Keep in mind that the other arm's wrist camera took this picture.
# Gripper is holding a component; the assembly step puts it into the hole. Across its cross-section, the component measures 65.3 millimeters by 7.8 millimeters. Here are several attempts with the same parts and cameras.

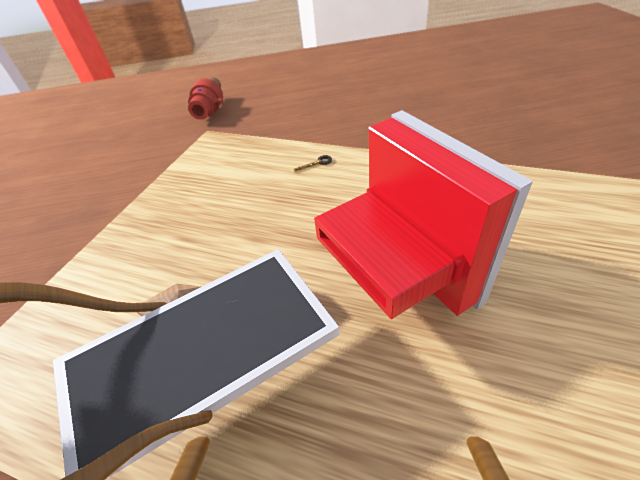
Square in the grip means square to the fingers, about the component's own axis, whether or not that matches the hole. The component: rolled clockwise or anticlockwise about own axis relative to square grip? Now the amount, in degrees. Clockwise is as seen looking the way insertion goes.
0°
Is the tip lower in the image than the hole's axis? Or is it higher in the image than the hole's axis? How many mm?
0 mm
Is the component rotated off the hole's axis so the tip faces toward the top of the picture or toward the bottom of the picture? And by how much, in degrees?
0°
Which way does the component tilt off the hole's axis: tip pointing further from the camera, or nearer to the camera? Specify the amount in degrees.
0°
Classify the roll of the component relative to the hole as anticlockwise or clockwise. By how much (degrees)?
0°
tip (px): (306, 288)

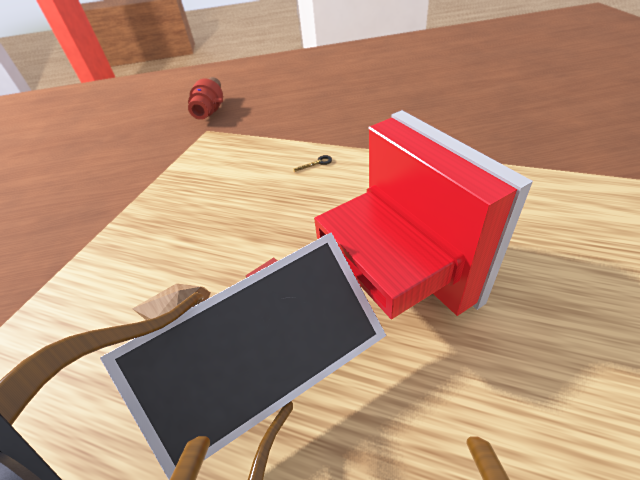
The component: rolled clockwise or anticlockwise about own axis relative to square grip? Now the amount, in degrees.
0°
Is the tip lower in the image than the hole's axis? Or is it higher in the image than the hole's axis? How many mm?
12 mm lower
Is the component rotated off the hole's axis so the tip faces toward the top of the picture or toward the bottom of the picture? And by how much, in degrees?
1° up
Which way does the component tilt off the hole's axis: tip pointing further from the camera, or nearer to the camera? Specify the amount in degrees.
1° nearer
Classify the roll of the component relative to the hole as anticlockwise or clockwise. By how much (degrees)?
42° clockwise
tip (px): (356, 284)

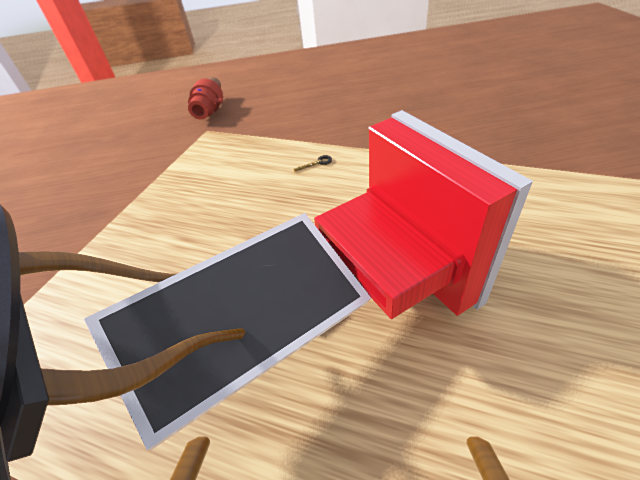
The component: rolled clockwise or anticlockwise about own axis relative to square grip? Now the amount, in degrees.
21° clockwise
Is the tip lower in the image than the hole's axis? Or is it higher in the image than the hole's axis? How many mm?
8 mm higher
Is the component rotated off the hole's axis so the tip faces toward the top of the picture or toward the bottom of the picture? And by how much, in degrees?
2° up
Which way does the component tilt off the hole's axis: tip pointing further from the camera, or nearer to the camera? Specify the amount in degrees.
8° further
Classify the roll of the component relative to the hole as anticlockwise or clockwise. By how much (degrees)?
21° clockwise
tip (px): (335, 256)

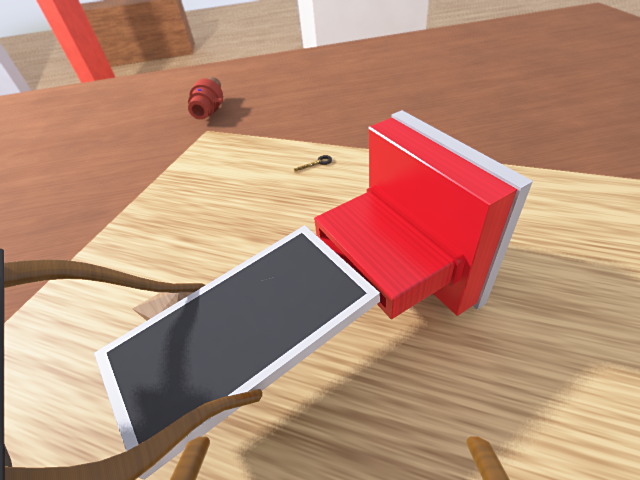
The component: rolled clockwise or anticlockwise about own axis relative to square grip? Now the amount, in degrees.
0°
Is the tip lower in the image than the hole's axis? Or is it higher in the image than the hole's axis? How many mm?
5 mm higher
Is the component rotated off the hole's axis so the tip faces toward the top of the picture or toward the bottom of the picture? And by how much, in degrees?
5° up
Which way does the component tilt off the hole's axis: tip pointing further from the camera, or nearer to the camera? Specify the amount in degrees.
1° further
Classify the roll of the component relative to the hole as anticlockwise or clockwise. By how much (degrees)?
0°
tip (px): (339, 260)

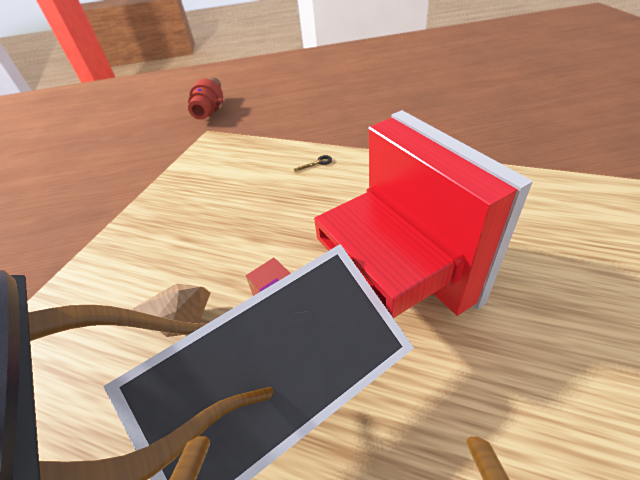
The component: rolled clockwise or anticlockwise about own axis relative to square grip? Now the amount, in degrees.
27° clockwise
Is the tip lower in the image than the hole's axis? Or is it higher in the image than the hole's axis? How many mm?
21 mm lower
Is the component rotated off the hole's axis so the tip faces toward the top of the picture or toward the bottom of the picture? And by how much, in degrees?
3° up
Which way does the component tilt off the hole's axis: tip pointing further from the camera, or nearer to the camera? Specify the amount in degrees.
2° further
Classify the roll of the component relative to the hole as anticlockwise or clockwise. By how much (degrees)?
27° clockwise
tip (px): (374, 295)

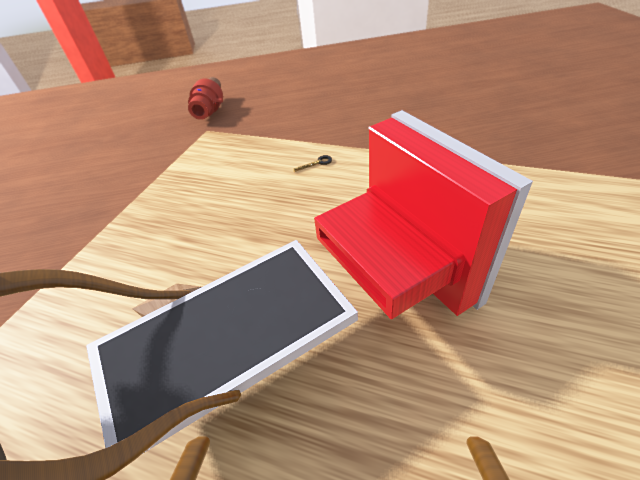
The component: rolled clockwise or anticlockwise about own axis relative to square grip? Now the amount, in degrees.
0°
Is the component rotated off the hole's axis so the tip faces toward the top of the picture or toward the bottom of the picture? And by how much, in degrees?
0°
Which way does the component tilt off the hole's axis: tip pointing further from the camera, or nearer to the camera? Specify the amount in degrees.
0°
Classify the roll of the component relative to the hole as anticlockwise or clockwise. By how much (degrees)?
0°
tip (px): (325, 276)

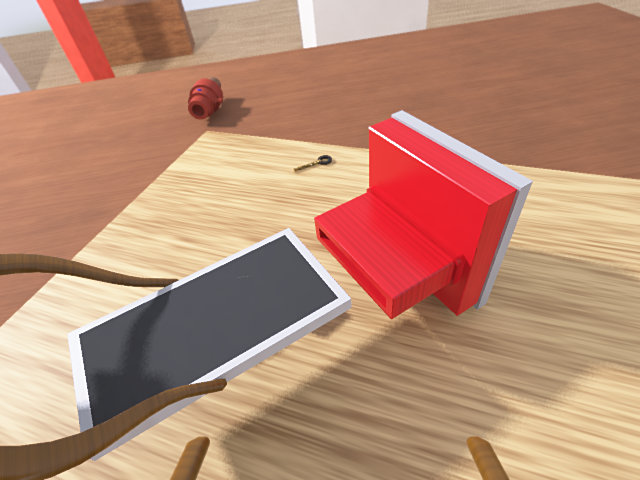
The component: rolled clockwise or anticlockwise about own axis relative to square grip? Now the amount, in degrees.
0°
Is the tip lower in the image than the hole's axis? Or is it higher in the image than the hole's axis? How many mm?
9 mm higher
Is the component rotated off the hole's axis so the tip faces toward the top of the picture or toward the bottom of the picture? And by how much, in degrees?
0°
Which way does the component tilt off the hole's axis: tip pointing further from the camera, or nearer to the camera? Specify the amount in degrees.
0°
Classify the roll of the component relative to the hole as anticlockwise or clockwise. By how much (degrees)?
1° anticlockwise
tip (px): (318, 264)

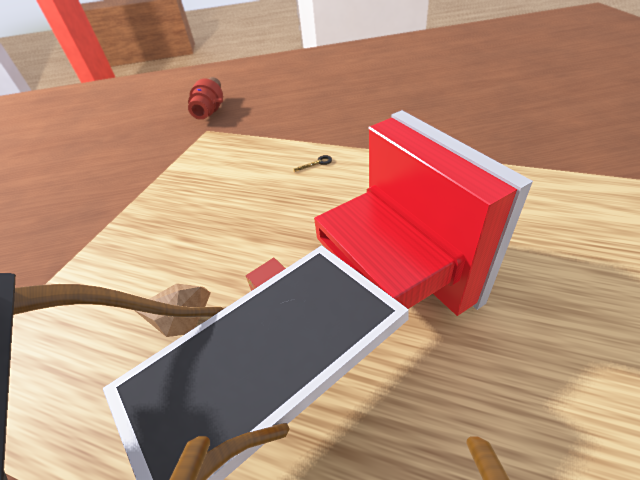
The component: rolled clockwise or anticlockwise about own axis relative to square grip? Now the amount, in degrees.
0°
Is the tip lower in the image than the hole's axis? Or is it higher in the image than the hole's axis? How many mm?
10 mm lower
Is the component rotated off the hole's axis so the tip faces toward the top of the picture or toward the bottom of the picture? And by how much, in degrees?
6° up
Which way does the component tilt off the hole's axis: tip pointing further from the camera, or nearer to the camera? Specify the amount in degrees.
5° further
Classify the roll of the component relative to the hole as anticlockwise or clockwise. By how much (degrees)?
5° anticlockwise
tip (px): (361, 278)
